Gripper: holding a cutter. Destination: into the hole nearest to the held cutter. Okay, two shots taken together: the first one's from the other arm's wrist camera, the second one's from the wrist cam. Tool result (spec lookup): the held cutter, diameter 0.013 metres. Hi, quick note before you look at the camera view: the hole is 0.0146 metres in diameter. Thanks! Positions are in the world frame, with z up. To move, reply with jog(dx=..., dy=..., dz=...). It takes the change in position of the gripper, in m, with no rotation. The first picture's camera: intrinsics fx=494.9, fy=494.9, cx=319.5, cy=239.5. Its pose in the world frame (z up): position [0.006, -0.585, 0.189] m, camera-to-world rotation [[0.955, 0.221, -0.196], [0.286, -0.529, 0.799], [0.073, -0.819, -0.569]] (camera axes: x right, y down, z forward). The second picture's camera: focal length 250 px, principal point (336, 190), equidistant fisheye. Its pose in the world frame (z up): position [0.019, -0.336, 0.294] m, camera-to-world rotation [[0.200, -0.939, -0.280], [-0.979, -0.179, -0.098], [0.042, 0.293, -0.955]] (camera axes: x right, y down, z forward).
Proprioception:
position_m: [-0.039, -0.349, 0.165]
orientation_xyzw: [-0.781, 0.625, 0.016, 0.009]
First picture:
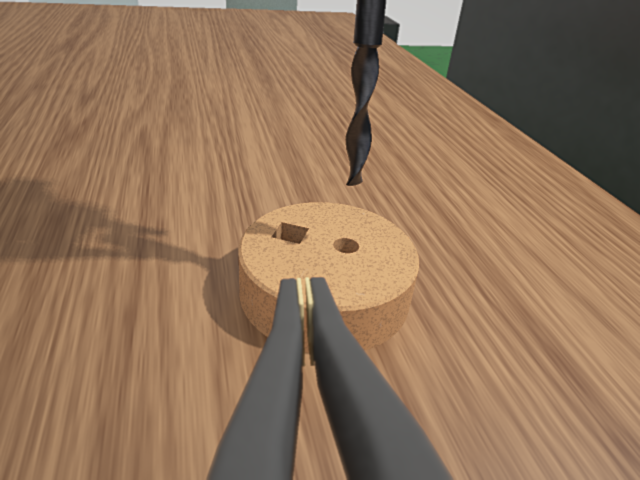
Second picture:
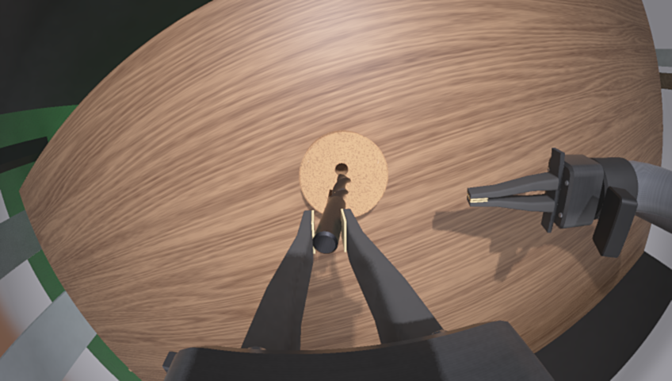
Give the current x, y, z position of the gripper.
[-0.039, -0.349, 0.165]
